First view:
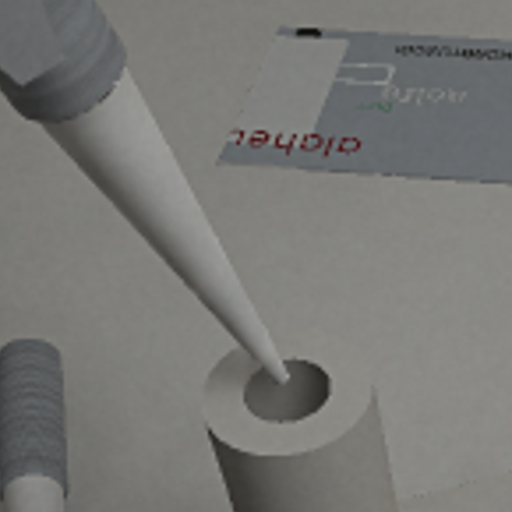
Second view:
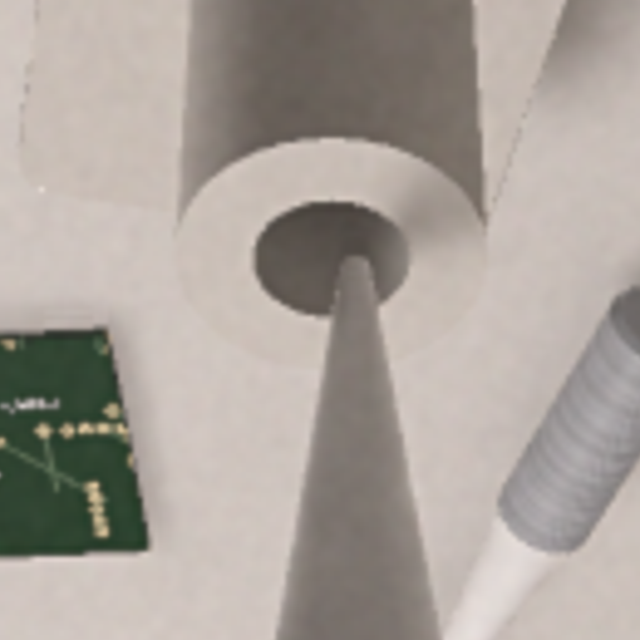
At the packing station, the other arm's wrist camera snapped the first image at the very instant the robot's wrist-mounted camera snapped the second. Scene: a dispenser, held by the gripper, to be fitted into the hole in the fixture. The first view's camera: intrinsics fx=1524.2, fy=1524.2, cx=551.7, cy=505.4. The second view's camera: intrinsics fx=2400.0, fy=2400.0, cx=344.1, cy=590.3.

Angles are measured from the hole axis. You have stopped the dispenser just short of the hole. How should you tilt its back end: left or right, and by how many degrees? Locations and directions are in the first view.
Right, 14°
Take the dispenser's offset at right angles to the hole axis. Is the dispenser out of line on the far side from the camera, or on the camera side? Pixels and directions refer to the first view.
On the far side from the camera, 1.6 mm.
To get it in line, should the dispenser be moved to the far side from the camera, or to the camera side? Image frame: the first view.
To the camera side, 1.6 mm.
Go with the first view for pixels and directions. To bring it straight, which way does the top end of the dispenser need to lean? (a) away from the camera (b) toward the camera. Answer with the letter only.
a
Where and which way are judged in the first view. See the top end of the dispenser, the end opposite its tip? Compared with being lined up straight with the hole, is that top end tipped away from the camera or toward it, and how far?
Toward the camera, 3 degrees.
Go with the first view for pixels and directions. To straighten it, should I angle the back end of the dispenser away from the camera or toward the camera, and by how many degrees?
Away from the camera, 3 degrees
